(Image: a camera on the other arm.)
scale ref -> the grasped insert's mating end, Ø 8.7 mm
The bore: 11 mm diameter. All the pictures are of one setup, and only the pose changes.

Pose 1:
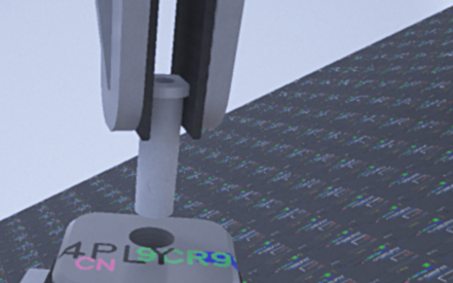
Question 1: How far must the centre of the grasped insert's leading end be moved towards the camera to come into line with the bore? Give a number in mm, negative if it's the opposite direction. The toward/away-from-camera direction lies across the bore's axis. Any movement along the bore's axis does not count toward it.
0

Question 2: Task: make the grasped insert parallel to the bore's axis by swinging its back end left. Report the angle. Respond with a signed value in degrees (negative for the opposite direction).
0
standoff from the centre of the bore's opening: 7 mm

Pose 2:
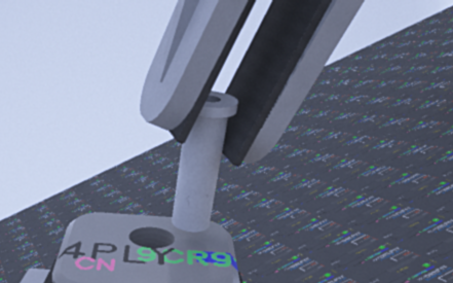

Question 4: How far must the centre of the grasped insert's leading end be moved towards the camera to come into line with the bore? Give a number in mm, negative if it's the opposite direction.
1

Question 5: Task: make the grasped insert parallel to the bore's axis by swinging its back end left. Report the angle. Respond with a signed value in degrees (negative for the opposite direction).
2
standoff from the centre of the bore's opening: 4 mm

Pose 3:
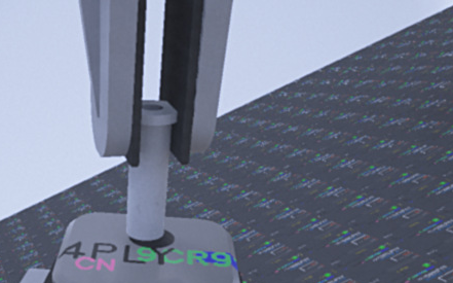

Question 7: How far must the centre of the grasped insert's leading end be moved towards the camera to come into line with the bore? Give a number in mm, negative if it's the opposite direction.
0

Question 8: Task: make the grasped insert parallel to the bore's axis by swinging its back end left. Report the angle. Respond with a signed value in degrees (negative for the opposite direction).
-1
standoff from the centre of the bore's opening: 2 mm
